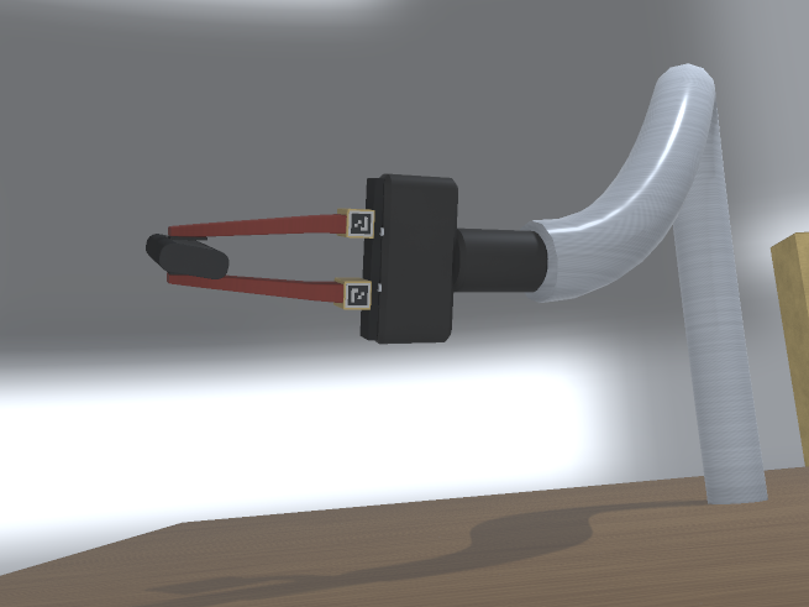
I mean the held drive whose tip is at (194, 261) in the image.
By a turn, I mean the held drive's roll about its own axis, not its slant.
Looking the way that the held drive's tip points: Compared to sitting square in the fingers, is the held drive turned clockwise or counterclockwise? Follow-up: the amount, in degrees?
counterclockwise, 9 deg
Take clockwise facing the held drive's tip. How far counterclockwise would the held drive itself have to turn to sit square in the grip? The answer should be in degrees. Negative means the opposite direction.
9
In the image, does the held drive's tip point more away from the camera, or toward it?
toward
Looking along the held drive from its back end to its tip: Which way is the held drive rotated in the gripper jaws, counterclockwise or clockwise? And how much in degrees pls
counterclockwise, 9 deg
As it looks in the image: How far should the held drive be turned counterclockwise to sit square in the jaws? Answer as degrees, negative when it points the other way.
9
